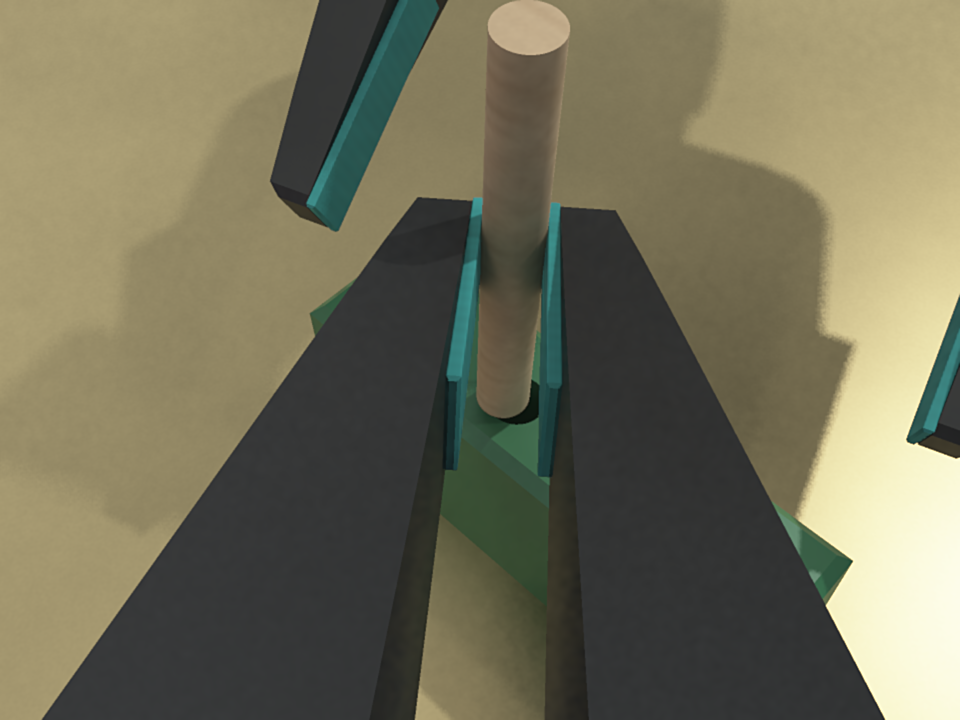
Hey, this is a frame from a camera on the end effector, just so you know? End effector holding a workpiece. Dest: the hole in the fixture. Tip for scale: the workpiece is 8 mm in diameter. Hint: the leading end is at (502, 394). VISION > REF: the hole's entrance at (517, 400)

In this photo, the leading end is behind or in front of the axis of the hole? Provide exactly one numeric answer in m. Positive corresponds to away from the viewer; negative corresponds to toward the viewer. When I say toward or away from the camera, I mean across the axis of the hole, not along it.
-0.0004
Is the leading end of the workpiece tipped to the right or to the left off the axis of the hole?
Left
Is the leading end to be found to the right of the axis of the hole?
No
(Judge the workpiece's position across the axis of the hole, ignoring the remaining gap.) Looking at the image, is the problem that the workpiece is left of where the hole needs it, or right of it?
It's left of it.
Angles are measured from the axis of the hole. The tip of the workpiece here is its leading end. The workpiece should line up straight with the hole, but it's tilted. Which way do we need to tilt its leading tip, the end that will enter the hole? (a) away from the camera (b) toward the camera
b
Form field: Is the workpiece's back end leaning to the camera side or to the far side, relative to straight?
The back end leans 3° to the camera side.
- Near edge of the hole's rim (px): (516, 424)
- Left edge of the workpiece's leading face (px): (476, 394)
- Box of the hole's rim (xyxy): [487, 376, 546, 424]
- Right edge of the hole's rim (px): (546, 400)
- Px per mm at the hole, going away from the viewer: 5.4
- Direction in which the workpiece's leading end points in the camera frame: [-0.02, 0.54, 0.84]
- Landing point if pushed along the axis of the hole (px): (502, 401)
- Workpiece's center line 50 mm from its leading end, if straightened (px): (503, 148)
